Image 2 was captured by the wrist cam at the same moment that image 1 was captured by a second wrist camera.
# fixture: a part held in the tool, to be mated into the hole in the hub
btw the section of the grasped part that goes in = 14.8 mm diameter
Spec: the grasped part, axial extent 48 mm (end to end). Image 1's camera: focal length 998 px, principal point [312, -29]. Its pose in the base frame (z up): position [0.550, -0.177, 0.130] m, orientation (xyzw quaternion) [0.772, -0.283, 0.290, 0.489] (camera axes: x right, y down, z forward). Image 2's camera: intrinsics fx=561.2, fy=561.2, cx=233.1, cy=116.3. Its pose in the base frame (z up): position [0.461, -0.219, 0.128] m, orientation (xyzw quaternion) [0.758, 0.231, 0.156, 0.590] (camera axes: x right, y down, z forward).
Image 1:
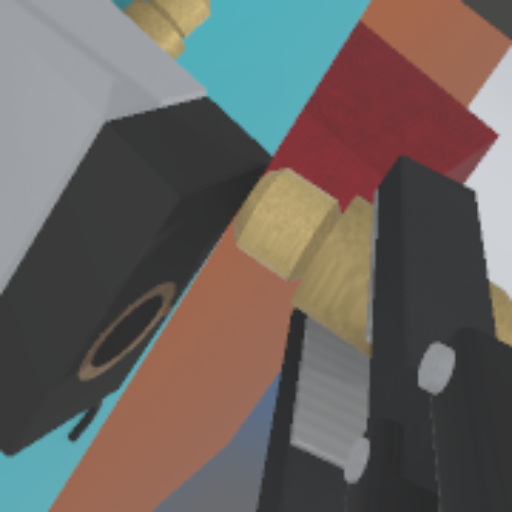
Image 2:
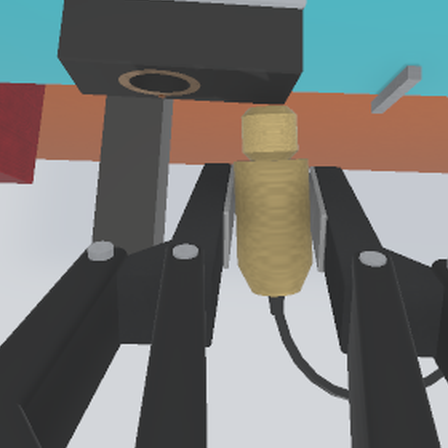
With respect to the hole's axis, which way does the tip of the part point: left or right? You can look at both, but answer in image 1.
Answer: Left

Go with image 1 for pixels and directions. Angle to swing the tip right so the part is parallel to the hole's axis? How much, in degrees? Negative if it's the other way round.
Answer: 10.2

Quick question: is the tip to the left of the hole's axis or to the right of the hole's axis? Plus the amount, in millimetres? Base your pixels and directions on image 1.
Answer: Right, 27.9 mm

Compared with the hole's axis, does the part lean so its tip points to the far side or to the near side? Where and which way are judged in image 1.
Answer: Near side

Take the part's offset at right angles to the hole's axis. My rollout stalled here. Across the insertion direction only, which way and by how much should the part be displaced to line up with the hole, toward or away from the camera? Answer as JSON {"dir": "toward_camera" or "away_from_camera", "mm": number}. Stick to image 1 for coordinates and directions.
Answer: {"dir": "away_from_camera", "mm": 9.9}

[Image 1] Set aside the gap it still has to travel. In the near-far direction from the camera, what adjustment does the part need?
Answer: Move it farther from the camera.
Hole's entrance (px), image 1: [128, 330]
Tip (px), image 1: [251, 199]
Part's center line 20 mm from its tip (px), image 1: [357, 269]
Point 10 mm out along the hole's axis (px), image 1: [169, 375]
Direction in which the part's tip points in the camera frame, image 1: [-0.84, -0.50, 0.21]
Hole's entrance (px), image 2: [159, 83]
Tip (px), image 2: [268, 107]
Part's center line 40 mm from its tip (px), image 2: [274, 259]
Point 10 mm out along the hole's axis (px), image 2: [157, 122]
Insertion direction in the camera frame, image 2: [0.04, -0.97, 0.25]
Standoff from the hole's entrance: 2.4 mm
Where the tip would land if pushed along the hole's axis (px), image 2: [268, 98]
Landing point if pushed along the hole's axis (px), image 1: [241, 189]

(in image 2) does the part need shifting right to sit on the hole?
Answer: no

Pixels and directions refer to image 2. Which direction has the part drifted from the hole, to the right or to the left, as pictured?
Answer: It has drifted to the right.
